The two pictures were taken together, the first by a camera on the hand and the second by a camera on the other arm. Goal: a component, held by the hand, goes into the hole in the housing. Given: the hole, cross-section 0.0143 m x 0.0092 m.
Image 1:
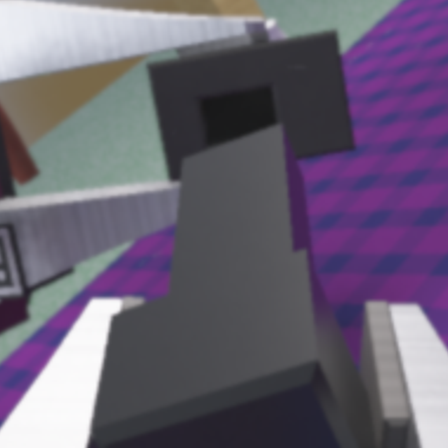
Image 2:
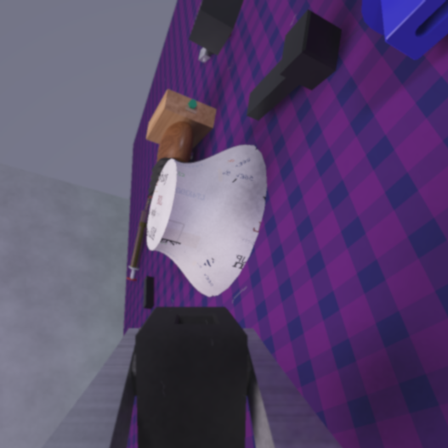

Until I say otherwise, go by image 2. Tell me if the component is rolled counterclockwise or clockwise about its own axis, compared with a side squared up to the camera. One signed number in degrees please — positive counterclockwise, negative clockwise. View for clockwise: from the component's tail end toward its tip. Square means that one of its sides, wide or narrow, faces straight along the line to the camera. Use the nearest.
3

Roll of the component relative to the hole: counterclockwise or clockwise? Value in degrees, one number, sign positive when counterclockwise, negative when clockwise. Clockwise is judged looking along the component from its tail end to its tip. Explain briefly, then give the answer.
Across its tip, its midline runs from (193, 25) to (225, 43)
Matched to the hole, that would run from (193, 27) to (225, 41)
So it's rolled about 12° counterclockwise
Answer: 12

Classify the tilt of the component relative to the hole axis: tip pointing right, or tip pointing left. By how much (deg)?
21 degrees left

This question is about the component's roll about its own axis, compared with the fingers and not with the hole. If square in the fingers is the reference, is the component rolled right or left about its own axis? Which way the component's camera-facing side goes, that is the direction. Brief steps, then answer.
Across its tip, its midline runs from (193, 25) to (225, 43)
Square in the fingers, that would run from (193, 29) to (225, 39)
So it's rolled about 22° right
Answer: right
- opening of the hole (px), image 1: (239, 116)
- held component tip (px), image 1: (243, 168)
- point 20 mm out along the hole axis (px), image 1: (239, 123)
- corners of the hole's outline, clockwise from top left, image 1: (198, 99), (272, 86), (280, 133), (207, 146)
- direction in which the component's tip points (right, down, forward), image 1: [-0.01, -0.53, 0.85]
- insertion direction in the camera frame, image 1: [-0.01, -0.18, 0.98]
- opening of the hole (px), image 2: (196, 318)
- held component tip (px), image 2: (209, 34)
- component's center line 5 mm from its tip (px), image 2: (217, 10)
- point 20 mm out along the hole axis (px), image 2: (196, 237)
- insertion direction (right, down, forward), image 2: [0.00, 0.99, 0.14]
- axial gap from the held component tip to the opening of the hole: 65.4 mm
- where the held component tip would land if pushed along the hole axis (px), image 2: (207, 317)
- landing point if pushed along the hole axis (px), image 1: (242, 130)

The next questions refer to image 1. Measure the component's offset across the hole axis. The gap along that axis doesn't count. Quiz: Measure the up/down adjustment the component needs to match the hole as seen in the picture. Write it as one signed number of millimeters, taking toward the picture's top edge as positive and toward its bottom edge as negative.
+2.7 mm
